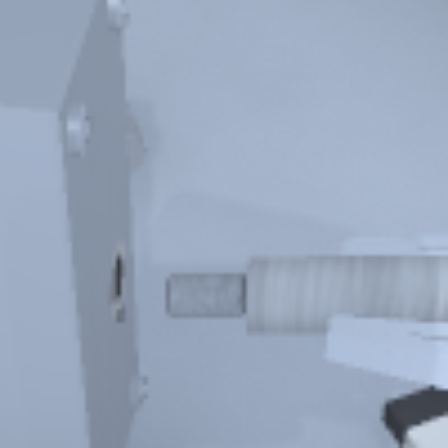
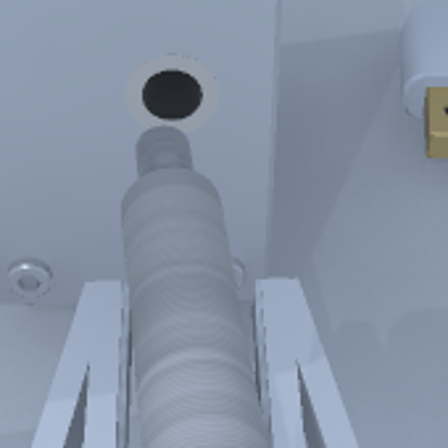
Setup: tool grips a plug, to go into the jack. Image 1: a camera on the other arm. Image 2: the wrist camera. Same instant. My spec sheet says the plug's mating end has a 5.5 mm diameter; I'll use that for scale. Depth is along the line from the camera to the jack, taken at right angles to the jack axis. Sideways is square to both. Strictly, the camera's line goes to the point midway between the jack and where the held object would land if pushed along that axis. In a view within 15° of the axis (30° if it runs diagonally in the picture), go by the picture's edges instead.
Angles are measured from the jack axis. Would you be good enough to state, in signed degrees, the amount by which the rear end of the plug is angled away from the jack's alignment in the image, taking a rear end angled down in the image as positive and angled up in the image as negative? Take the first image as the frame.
-6°
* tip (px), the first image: (166, 296)
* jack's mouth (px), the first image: (117, 279)
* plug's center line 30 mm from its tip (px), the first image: (392, 294)
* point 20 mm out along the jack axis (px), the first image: (265, 294)
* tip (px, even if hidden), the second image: (162, 144)
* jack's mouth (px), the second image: (172, 95)
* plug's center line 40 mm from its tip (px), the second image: (202, 434)
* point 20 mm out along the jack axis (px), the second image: (171, 221)
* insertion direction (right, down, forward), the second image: [-0.01, -0.72, 0.69]
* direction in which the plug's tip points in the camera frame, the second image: [-0.10, -0.68, 0.73]
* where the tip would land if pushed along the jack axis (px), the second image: (162, 104)
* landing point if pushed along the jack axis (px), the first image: (116, 291)
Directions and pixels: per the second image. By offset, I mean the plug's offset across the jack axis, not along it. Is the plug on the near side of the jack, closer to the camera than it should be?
No
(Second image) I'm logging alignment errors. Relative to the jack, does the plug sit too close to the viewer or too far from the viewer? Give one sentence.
It sits too far from the viewer.
